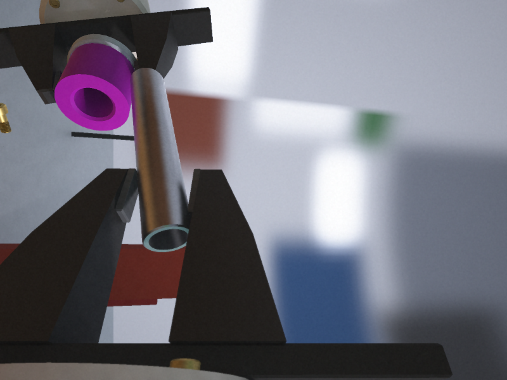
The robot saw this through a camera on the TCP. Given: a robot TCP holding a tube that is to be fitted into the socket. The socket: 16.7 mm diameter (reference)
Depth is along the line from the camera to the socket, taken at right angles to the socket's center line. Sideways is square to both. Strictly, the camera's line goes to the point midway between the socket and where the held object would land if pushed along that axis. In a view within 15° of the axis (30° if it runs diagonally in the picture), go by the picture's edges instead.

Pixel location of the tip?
(147, 83)
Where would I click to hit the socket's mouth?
(93, 105)
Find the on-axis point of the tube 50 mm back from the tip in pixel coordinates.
(158, 162)
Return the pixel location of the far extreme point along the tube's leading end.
(143, 96)
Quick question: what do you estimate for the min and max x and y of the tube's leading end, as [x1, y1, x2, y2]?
[129, 67, 164, 97]
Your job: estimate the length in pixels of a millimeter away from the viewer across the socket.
1.6
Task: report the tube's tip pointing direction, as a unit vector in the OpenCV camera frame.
[-0.28, -0.76, 0.58]
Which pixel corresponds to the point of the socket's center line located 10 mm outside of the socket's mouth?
(88, 118)
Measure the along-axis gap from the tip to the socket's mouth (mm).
2.7 mm
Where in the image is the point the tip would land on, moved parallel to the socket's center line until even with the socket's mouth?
(148, 79)
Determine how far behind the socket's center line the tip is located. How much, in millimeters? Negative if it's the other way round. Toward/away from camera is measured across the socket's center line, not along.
-23.7
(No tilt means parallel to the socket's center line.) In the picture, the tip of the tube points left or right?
left
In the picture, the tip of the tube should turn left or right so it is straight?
right
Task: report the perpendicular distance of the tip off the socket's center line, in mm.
30.4 mm
